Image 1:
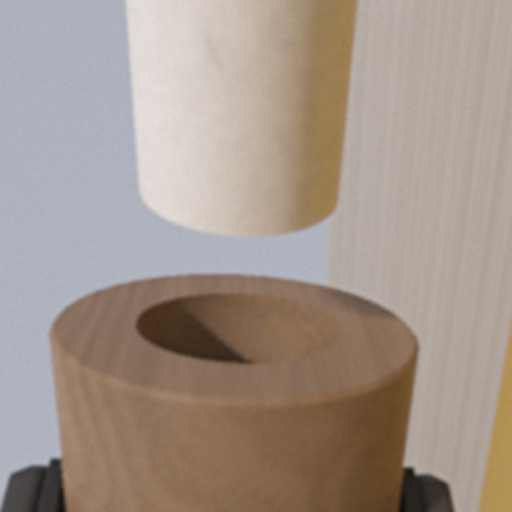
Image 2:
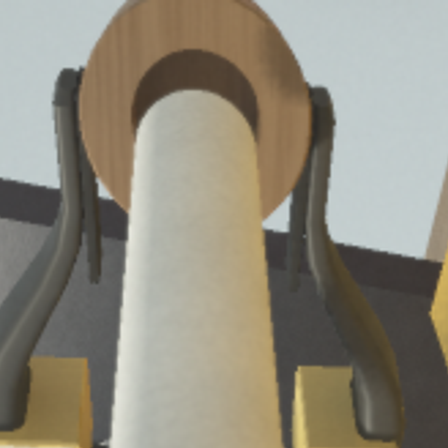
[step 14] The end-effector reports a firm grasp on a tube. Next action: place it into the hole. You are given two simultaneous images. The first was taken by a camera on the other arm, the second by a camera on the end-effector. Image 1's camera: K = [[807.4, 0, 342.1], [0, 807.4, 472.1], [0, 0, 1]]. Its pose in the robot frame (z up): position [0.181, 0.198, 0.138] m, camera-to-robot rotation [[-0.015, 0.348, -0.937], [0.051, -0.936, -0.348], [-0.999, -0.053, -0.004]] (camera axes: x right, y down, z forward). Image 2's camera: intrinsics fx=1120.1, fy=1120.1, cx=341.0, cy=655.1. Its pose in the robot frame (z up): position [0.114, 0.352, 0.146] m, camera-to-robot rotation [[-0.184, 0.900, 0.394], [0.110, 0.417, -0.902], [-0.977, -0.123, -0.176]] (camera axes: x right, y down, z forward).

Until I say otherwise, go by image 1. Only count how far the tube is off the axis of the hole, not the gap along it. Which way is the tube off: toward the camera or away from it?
Toward the camera, 1.7 mm.
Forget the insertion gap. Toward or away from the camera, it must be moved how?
Away from the camera
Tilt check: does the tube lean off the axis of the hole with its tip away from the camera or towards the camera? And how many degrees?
Away, 13°
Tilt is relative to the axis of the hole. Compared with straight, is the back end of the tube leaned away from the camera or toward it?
Toward the camera
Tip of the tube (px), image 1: [240, 190]
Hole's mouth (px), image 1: [239, 324]
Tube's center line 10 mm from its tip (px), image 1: [242, 47]
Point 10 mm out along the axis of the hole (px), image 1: [242, 203]
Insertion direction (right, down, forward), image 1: [-0.08, 0.87, 0.49]
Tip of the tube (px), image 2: [196, 152]
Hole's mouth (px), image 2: [196, 122]
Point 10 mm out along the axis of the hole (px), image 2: [197, 135]
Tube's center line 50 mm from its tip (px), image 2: [197, 374]
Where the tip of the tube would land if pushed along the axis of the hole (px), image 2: [195, 136]
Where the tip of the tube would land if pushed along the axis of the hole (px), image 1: [238, 331]
